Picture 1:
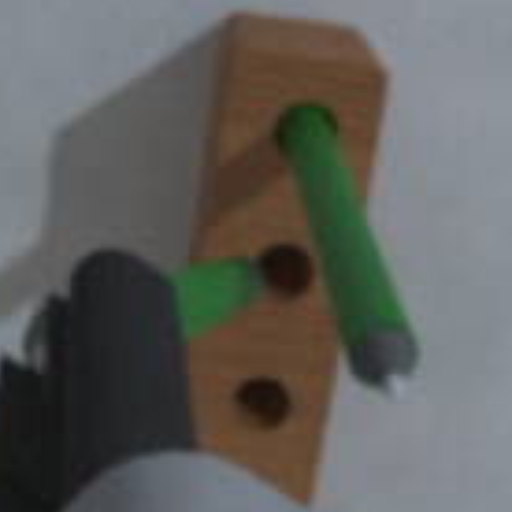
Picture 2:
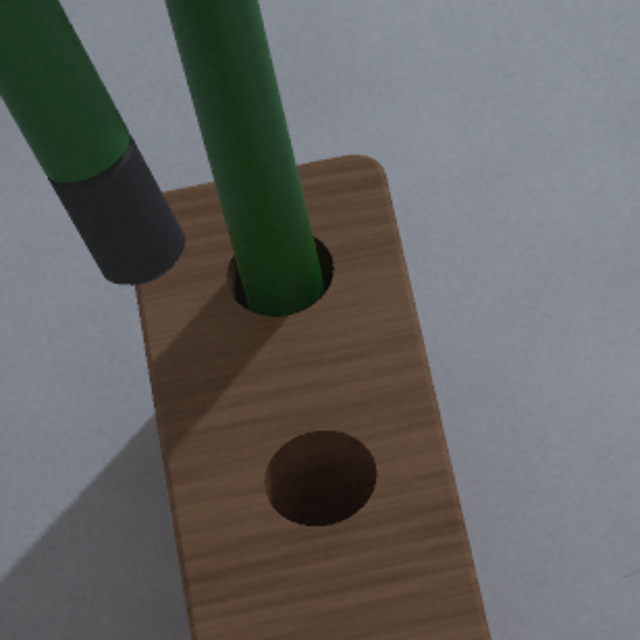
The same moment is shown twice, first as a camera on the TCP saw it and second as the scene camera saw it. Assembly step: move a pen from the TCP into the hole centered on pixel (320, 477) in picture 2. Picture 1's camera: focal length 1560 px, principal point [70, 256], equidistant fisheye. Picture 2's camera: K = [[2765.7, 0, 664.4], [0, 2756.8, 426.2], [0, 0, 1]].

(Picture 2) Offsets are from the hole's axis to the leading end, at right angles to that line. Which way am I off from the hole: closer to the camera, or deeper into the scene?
Deeper into the scene.
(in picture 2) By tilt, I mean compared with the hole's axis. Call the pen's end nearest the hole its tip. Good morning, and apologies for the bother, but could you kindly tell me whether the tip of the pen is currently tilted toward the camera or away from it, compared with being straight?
Toward
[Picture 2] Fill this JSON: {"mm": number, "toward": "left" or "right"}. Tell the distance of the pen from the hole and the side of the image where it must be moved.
{"mm": 11, "toward": "right"}
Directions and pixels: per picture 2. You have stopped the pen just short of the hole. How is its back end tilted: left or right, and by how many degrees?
Left, 10°
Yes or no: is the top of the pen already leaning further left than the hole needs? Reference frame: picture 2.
yes
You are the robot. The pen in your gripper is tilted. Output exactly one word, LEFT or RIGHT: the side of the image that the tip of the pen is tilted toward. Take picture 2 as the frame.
RIGHT
